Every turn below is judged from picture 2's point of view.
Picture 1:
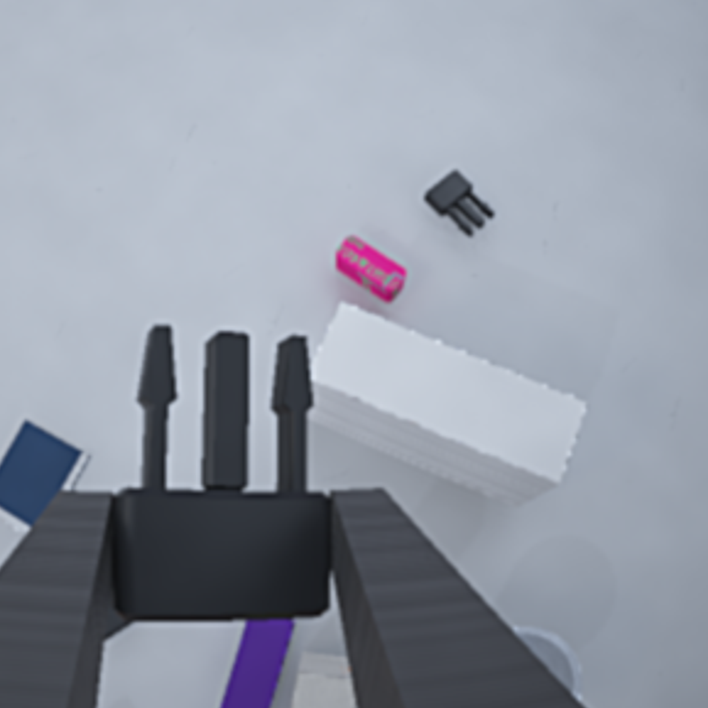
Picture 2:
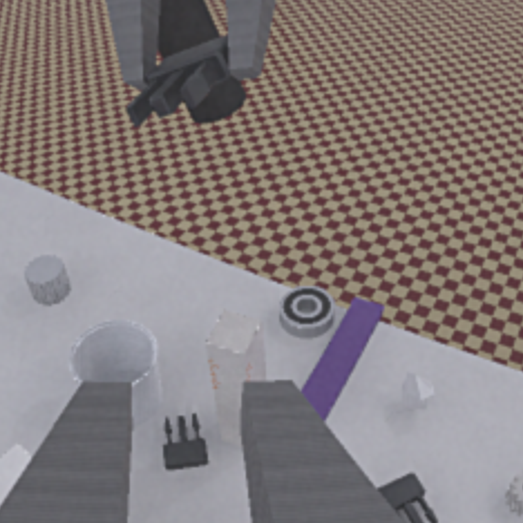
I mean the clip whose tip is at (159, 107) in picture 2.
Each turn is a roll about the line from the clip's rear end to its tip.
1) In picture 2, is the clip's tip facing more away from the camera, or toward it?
toward
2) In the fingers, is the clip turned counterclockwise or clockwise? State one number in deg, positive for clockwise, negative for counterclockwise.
-13
